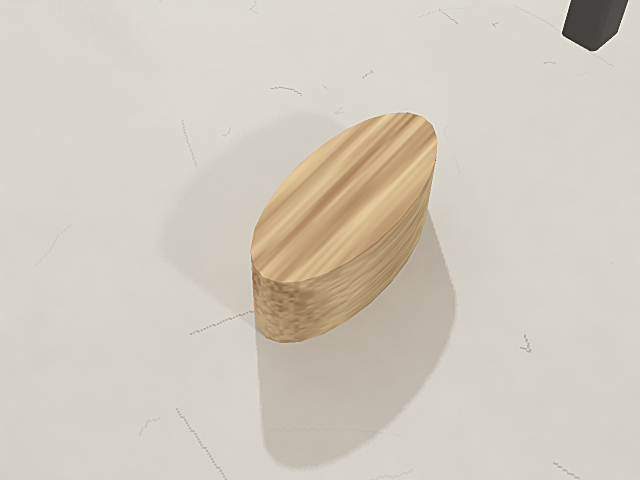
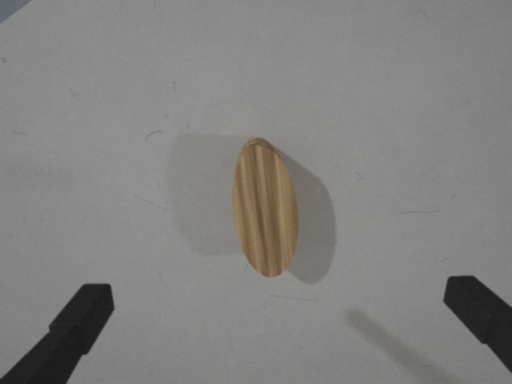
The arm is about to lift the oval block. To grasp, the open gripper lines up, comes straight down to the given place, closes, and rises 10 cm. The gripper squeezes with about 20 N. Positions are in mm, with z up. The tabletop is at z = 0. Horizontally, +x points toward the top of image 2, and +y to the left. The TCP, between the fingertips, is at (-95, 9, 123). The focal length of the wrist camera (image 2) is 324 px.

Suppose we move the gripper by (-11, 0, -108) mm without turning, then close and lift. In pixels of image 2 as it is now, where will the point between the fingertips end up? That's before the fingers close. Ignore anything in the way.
(263, 206)

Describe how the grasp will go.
It's held firmly, and lifts cleanly.

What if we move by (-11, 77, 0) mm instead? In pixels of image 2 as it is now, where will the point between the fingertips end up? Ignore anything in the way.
(39, 327)

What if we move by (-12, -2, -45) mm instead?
(274, 255)
